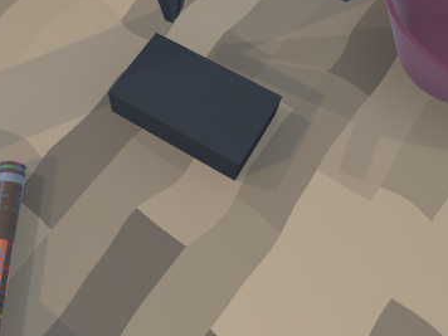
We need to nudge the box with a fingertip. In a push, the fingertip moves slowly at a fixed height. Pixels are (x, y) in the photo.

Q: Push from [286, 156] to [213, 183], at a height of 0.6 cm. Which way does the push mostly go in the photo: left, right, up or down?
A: left

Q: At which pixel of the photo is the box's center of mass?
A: [194, 103]

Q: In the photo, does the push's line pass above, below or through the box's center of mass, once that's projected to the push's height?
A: Below it

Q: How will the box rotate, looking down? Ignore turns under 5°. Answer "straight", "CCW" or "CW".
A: CW
